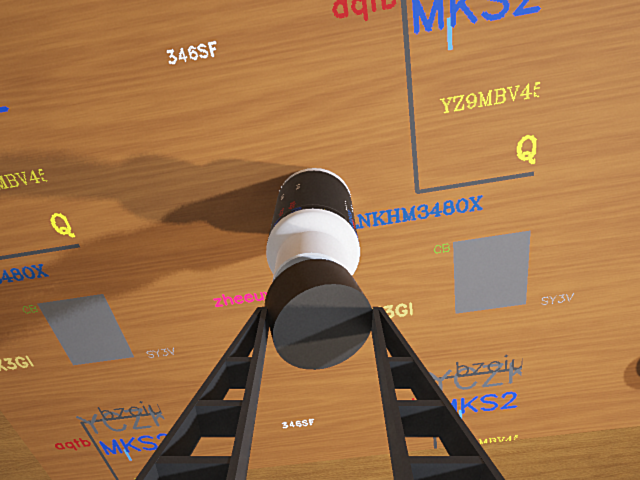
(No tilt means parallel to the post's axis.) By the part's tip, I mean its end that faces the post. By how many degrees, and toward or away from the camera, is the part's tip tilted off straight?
2 degrees, away from the camera.
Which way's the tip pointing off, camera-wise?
Away from the camera.
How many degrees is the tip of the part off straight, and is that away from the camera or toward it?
2°, away from the camera
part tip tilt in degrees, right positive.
-15
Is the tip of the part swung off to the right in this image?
No.
